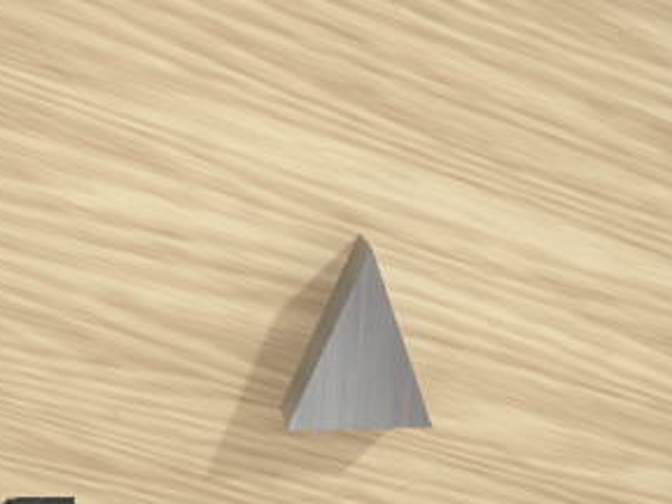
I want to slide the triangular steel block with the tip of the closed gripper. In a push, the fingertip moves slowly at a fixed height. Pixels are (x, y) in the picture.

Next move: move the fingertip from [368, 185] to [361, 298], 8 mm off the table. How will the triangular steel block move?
It slides along with almost no turn.
